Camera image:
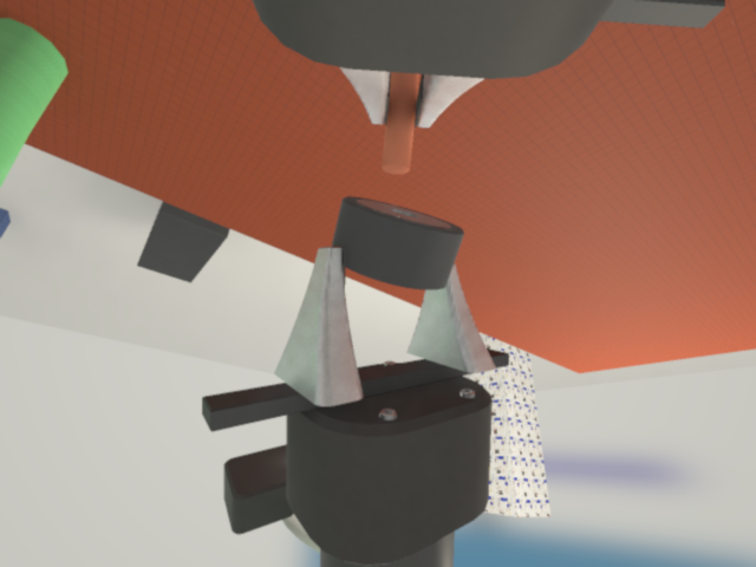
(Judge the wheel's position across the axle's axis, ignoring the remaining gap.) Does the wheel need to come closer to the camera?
No.

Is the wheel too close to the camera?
Yes.

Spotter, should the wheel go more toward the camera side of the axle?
No

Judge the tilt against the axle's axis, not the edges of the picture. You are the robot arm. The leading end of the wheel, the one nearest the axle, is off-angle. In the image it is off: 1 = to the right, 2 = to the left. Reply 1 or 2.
1

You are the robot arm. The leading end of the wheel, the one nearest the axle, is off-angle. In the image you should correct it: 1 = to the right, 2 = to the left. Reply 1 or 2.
2

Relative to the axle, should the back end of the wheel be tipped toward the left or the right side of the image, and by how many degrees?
Toward the right side, 10 degrees

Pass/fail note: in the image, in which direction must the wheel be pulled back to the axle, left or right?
Left

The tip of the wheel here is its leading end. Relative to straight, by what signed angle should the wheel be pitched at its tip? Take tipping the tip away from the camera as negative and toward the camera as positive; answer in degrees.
-13°

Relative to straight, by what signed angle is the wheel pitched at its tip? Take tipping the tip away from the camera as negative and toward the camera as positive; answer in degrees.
+13°
